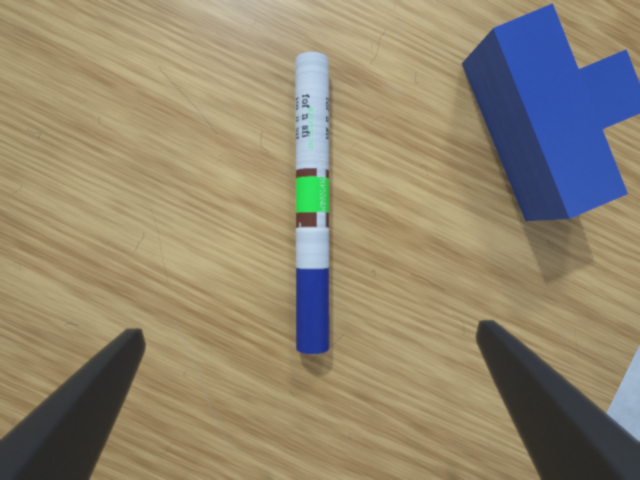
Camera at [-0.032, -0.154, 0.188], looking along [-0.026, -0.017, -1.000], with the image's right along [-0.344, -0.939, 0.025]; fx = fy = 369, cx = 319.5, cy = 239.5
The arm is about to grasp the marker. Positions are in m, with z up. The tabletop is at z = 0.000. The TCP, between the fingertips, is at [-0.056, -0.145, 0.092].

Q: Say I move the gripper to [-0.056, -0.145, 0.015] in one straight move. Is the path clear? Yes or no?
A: Yes

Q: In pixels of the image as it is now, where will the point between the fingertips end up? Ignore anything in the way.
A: [311, 288]

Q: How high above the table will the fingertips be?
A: 0.015 m

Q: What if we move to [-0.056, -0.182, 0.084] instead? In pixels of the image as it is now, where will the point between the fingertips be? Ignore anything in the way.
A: [432, 281]

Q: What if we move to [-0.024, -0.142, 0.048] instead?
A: [274, 225]
